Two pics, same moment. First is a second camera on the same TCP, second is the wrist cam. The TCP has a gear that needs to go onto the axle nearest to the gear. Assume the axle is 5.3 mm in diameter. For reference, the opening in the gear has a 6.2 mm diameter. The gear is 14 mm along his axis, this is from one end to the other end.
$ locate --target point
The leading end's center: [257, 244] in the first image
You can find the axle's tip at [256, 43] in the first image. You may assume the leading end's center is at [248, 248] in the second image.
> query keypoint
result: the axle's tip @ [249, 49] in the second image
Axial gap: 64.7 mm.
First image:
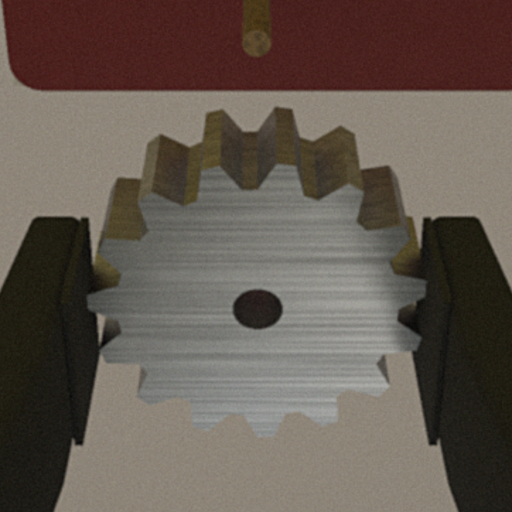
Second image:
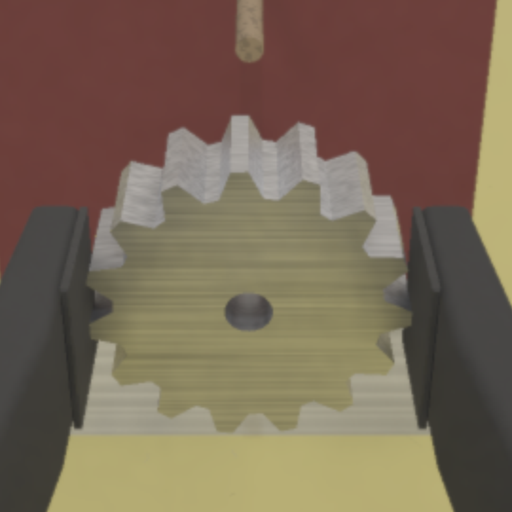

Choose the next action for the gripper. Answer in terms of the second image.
It's lined up and straight, so slide it straight on.
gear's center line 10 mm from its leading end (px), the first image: [257, 289]
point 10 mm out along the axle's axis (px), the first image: [256, 67]
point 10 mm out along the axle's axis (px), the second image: [249, 72]
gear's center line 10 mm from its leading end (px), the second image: [248, 292]
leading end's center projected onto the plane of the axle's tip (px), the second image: [249, 49]
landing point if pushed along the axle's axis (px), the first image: [257, 43]
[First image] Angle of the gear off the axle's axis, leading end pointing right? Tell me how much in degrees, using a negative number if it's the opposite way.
0
